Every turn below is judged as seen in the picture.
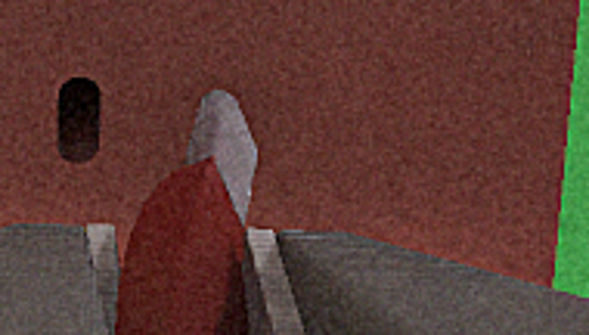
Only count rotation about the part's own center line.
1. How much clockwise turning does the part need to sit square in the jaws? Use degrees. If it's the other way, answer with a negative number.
+25
